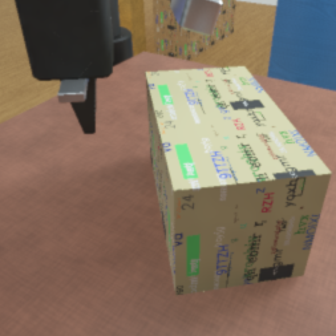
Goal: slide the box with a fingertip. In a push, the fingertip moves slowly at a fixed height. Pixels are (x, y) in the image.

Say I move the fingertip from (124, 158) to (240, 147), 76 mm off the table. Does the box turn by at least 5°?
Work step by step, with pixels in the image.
In the image, it goes mostly right.
The center of mass is at (215, 162). Projected to the push's height, it's at (218, 117).
The push's line passes below the center of mass.
Pushing right, below the center of mass, turns it counterclockwise.
Answer: Yes
